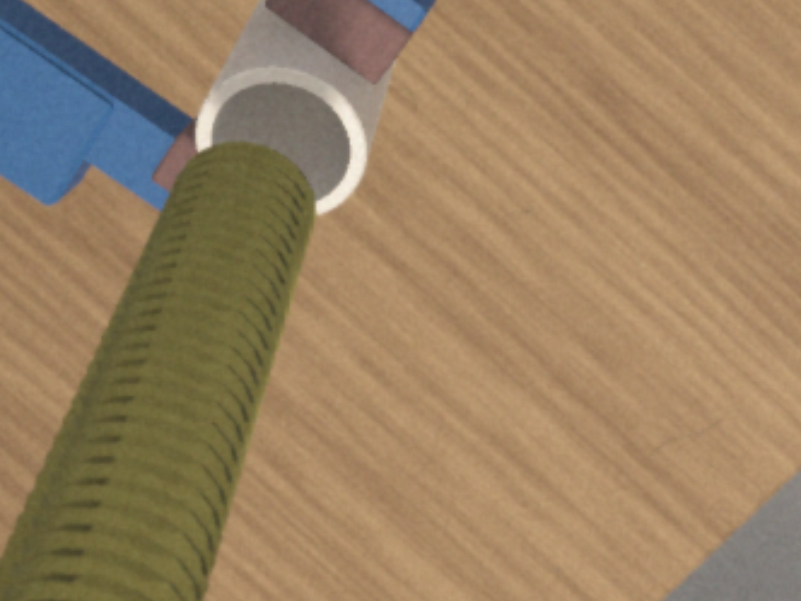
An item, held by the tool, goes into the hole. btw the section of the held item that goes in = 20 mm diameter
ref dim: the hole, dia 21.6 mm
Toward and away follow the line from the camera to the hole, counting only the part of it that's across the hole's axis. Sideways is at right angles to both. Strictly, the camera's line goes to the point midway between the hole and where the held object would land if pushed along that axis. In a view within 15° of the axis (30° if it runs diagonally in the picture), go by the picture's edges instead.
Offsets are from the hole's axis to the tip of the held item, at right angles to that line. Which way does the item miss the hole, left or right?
left
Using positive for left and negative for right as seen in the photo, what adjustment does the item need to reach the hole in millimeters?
-1.6 mm
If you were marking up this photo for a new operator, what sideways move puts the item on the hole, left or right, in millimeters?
Right, 1.6 mm
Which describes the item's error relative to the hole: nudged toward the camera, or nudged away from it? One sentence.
It's nudged toward the camera.
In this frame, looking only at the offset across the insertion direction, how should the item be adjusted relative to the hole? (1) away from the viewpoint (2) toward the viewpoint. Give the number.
1
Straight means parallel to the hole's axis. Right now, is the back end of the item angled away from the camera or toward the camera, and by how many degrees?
Away from the camera, 2 degrees
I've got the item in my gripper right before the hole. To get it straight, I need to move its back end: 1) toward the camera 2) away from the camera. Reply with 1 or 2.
1
